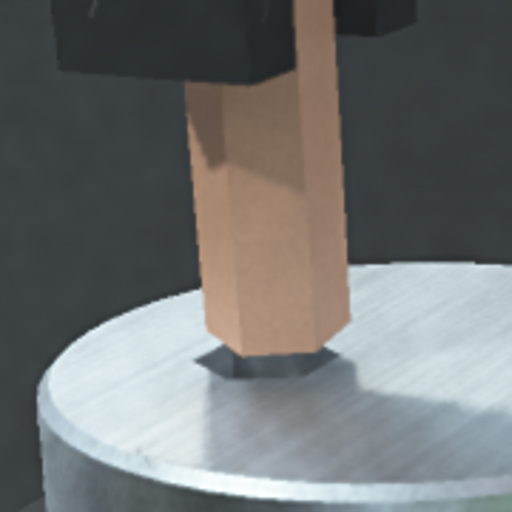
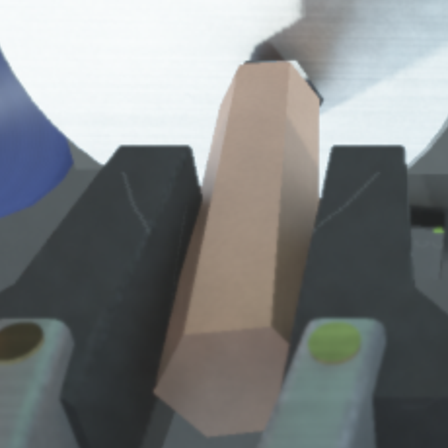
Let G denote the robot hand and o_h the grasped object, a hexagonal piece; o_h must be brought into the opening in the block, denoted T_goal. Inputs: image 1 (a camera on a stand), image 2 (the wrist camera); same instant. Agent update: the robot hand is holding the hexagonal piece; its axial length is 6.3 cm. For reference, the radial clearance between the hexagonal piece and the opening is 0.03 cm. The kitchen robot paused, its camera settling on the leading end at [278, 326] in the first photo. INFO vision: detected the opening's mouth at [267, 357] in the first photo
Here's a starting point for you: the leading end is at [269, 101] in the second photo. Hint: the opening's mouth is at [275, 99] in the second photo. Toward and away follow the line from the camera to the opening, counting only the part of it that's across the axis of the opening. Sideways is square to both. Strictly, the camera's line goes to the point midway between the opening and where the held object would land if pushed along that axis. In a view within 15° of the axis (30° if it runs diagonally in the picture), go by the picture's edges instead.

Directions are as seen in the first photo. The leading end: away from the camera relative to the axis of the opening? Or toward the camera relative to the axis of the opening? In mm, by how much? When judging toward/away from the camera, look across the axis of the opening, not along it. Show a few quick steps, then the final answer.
The first photo: leading end at [278, 326], opening at [267, 357]
The second photo: leading end at [269, 101], opening at [275, 99]
Let g be the gap along the axis, d the offset away from the first photo's camera, and s the offset to the right in the first photo
s ≈ 1.5 mm
In the first photo it looks 3.5 mm out along the axis: 0.95 g + 0.31 d = 3.5
In the second photo it looks -0.7 mm across the axis (right is positive): -0.59 d - 0.81 s = -0.7
Solving: g = 4.0 mm, d = -0.9 mm
Final answer: 0.9 mm toward
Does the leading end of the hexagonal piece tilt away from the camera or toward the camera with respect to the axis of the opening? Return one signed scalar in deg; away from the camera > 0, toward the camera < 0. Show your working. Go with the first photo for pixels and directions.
If it were straight, the hexagonal piece would be seen about 73° from end-on
It's seen about 64° from end-on
Its back end leans 73 - 64 = 9° toward the camera, so its leading end points away from the camera
Final answer: 9
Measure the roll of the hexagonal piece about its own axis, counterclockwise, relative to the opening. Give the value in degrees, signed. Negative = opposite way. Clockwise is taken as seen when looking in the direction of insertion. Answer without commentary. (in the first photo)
1
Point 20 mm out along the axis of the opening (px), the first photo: [258, 185]
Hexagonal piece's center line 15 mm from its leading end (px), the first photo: [269, 203]
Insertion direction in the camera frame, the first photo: [0.03, 0.94, 0.33]
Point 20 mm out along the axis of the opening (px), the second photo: [251, 165]
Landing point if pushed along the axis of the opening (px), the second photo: [273, 90]
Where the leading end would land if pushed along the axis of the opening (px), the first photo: [280, 359]
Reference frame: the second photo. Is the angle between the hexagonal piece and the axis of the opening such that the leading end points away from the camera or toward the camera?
Away
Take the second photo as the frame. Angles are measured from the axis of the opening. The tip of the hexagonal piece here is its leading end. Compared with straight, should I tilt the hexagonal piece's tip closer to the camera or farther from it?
Closer to the camera.
